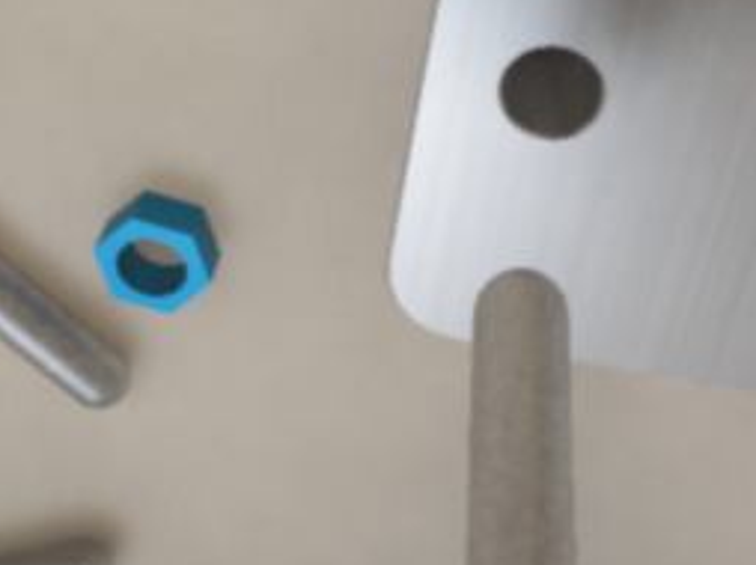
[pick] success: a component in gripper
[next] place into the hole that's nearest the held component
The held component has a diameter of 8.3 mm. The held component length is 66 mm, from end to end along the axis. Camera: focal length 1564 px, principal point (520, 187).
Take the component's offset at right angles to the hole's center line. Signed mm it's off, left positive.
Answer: 1.6 mm
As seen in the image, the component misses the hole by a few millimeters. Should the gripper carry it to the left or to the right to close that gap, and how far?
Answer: To the right, 1.6 mm
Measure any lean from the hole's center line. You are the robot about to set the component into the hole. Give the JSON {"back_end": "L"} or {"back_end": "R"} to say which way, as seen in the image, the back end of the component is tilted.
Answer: {"back_end": "R"}
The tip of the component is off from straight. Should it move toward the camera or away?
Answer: away
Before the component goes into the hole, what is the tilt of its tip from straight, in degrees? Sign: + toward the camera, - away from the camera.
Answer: +13.4°
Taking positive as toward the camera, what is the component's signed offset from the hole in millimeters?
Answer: -6.1 mm
